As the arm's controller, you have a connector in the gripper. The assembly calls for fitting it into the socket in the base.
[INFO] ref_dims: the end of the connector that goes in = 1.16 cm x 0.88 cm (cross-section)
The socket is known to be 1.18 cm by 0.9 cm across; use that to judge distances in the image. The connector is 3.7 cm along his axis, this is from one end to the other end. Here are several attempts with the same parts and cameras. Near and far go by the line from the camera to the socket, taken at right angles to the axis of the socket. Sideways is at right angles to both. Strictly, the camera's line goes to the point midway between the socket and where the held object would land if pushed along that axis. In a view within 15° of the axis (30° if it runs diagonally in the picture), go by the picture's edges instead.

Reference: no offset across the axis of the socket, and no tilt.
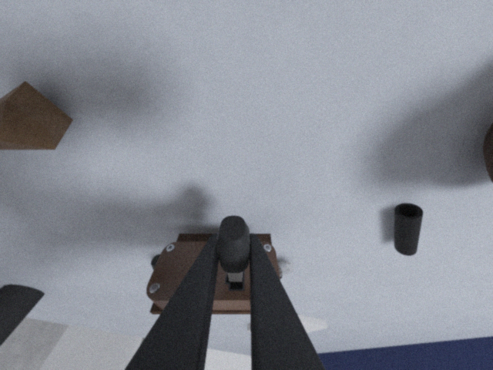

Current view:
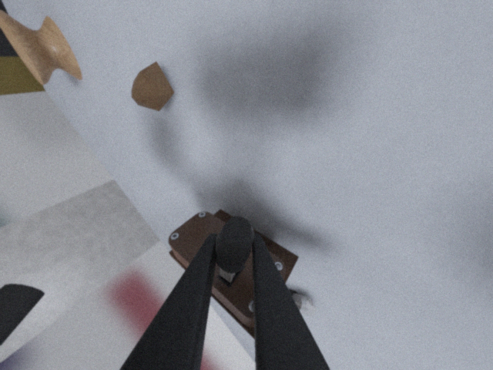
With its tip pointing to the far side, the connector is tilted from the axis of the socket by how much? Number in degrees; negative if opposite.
3
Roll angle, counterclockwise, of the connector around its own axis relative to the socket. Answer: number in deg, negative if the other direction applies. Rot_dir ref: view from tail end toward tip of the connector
7

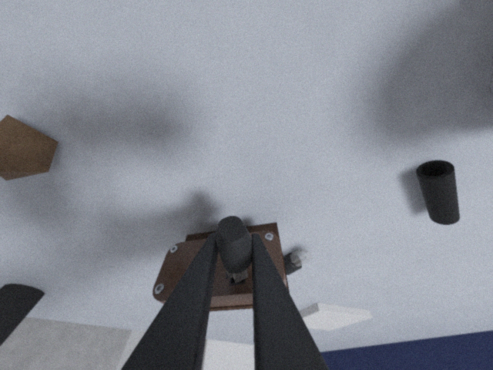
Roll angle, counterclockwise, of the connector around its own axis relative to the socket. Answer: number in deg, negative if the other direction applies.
26

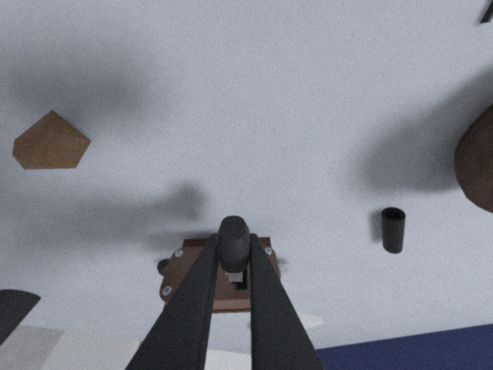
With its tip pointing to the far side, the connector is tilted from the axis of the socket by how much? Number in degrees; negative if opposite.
0
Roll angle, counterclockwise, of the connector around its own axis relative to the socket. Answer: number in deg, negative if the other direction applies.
-2

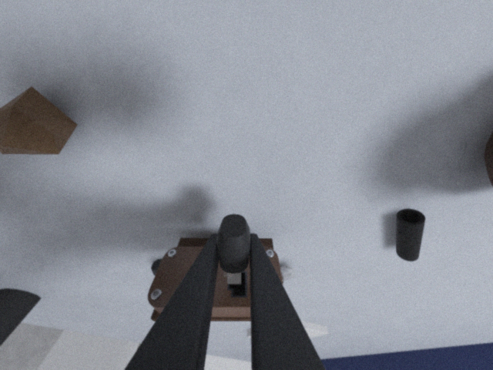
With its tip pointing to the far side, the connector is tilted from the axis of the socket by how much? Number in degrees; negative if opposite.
-2
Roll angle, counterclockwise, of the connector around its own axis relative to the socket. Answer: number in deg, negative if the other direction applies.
0

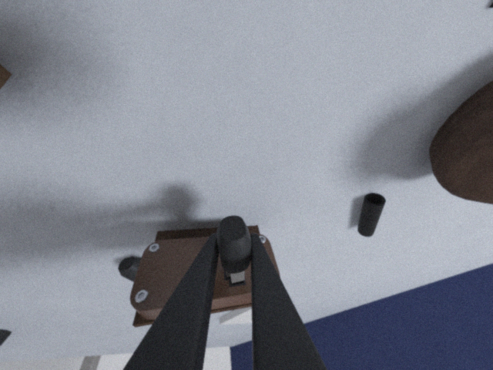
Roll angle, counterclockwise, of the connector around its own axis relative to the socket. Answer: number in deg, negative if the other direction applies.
2

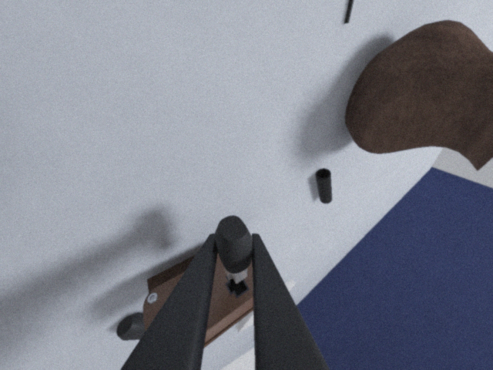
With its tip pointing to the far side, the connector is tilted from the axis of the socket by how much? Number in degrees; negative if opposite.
0
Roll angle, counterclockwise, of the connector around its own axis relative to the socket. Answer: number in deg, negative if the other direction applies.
0

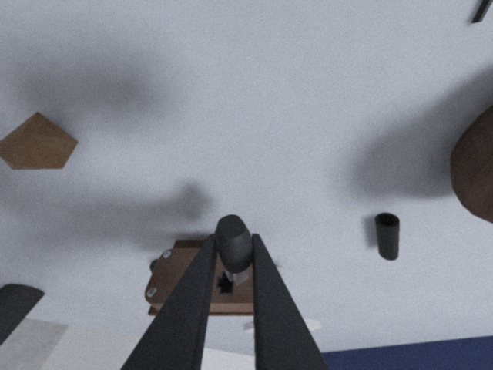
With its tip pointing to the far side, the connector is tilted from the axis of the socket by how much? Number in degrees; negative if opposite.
-3
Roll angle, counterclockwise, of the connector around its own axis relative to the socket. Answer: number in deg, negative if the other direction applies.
32
